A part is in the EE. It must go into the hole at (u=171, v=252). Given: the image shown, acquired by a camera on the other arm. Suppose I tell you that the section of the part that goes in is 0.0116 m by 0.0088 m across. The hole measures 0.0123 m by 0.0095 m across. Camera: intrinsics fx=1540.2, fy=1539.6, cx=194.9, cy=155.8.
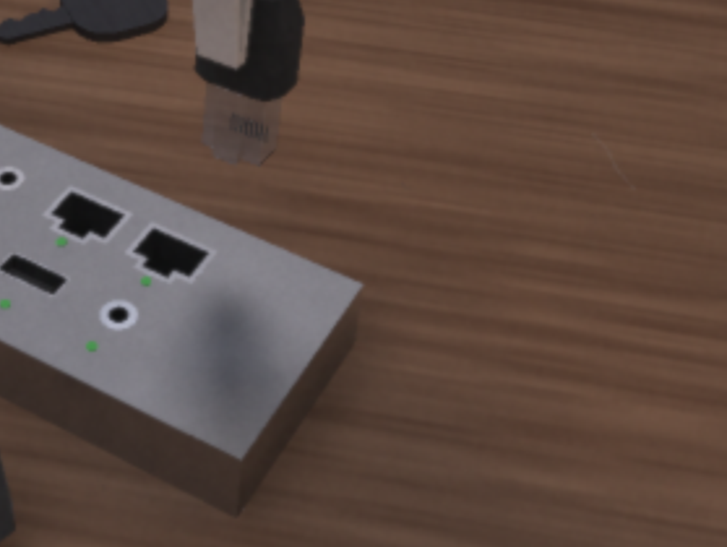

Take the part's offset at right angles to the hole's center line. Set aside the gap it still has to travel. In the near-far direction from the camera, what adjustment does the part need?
Move it nearer the camera.
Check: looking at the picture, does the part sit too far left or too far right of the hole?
Too far right
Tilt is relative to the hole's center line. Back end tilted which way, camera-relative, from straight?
Away from the camera.
